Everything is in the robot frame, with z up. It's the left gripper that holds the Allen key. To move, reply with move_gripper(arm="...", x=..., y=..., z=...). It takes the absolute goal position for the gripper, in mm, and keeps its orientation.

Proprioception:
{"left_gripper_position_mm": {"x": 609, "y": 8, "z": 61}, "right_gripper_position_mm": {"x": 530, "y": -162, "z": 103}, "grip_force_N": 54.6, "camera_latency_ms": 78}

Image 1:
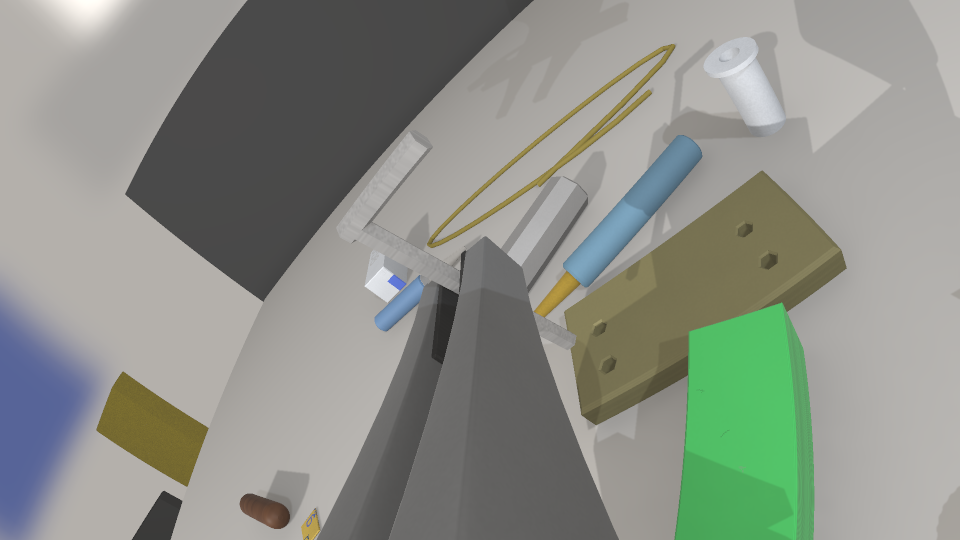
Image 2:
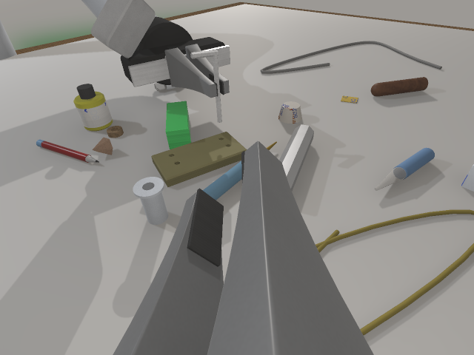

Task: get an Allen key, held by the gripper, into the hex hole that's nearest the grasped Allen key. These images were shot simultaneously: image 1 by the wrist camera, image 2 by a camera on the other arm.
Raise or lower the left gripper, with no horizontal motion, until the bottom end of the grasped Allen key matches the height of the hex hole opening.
move_gripper(arm="left", x=609, y=8, z=43)
